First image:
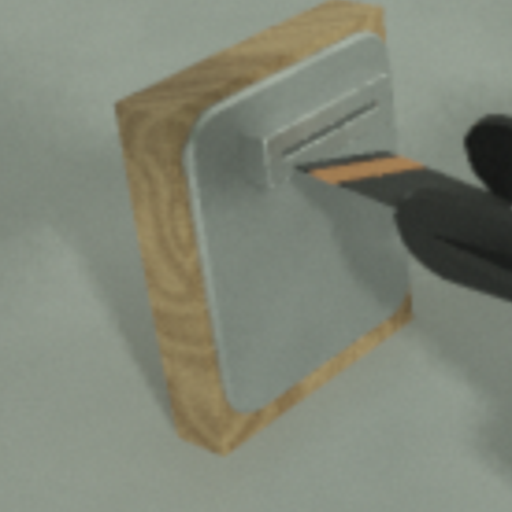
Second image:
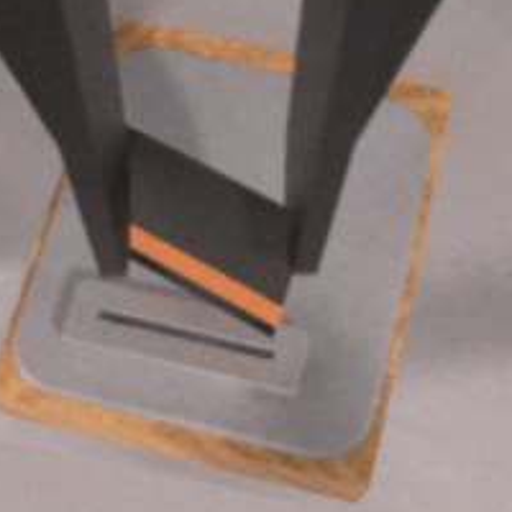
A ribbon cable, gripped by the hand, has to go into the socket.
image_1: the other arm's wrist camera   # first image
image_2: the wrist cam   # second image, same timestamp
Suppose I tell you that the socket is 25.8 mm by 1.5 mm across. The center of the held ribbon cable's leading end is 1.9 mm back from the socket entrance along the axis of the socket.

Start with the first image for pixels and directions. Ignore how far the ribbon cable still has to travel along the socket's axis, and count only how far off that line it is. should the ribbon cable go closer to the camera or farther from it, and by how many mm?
closer to the camera, 2.6 mm

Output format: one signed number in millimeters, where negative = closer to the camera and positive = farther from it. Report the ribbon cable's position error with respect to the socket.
2.6

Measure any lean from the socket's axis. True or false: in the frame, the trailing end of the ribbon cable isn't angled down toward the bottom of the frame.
False

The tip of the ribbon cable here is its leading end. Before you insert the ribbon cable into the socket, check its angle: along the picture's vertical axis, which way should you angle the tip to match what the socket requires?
Down

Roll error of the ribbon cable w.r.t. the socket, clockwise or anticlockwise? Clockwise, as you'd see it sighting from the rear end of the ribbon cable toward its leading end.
Clockwise

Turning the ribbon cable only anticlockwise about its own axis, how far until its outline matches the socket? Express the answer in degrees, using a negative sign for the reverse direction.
+16

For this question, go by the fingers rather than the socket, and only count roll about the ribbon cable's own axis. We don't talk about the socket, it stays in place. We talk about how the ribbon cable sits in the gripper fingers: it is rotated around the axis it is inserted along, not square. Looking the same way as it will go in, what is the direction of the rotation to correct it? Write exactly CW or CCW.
CCW

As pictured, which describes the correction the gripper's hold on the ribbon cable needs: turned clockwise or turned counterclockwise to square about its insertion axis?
It needs to be turned counterclockwise.

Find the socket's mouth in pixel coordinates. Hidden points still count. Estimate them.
[331, 129]

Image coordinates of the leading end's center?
[341, 158]

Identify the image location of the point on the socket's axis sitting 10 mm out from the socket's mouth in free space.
[373, 139]

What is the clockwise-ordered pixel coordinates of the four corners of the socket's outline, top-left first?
[283, 152], [376, 100], [377, 107], [284, 159]

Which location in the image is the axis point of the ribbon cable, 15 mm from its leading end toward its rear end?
[402, 183]

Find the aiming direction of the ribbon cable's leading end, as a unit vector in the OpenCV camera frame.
[-0.83, -0.35, 0.44]

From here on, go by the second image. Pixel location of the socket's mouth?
[185, 333]

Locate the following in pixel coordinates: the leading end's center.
[196, 294]

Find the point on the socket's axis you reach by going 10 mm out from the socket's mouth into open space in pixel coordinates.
[182, 307]

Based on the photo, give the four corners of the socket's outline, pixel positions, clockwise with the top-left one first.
[99, 307], [275, 350], [272, 359], [96, 317]

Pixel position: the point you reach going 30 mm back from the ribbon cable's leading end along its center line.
[210, 179]

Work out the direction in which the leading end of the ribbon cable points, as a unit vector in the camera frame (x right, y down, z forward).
[-0.08, 0.26, 0.96]

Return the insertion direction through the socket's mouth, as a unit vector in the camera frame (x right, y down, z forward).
[-0.01, 0.18, 0.98]

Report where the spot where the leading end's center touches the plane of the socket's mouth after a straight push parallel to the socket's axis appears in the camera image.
[196, 299]

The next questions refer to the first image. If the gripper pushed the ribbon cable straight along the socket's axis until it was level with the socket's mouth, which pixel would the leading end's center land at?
[333, 156]
